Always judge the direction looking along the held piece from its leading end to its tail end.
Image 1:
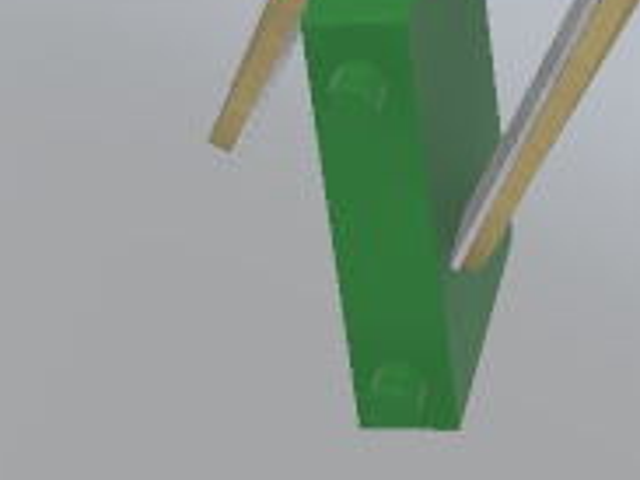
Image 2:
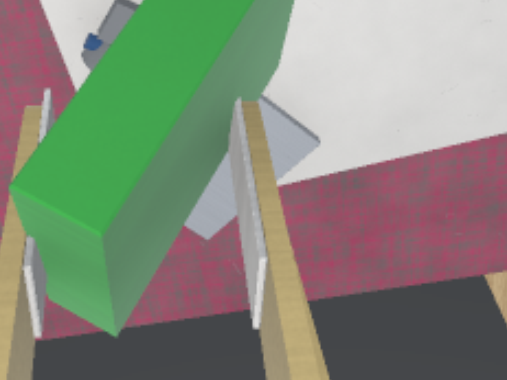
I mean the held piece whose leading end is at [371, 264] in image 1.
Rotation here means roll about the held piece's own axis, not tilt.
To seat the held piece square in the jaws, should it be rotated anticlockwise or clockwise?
Clockwise
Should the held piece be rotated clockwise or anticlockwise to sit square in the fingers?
Clockwise
